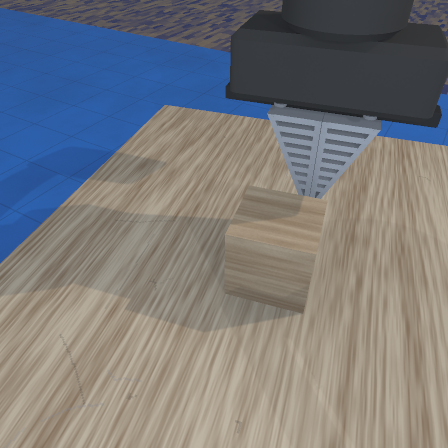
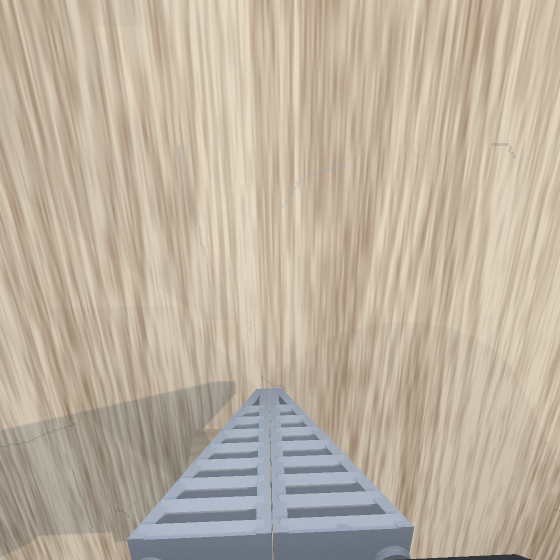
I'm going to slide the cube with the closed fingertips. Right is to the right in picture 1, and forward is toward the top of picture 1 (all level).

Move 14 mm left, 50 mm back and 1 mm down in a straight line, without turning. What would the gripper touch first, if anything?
The cube
